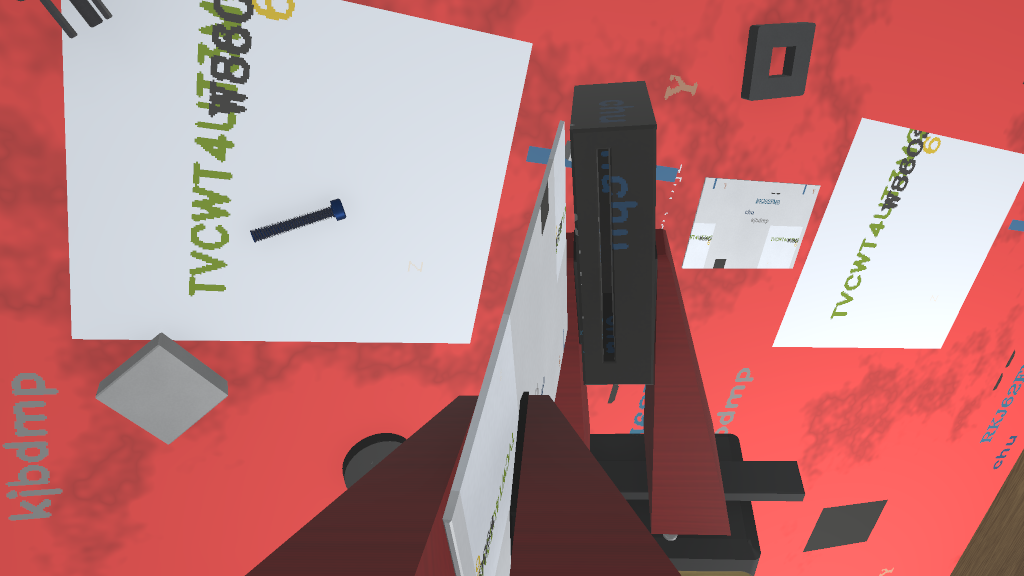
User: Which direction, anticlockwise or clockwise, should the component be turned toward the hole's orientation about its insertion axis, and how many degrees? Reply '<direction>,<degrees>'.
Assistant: anticlockwise,3

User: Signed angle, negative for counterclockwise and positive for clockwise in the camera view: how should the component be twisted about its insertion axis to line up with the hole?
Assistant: -3°

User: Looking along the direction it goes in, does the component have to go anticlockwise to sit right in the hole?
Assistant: Yes

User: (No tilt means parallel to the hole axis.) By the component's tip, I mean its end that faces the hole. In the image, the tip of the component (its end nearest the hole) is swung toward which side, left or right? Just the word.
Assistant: right

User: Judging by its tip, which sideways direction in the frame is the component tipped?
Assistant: Right

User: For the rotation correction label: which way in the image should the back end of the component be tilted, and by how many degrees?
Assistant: Right, 5°

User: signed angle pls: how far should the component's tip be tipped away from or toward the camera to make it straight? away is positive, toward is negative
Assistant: +9°

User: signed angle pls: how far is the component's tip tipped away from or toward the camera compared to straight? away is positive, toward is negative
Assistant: -9°

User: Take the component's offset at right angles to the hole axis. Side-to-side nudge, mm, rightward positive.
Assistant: 10 mm

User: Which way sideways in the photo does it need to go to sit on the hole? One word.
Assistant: right

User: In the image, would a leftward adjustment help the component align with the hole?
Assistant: No

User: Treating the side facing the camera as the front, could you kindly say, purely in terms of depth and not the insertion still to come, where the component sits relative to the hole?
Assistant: In front of it

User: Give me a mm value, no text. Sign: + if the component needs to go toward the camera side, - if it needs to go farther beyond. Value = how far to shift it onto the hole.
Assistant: -11
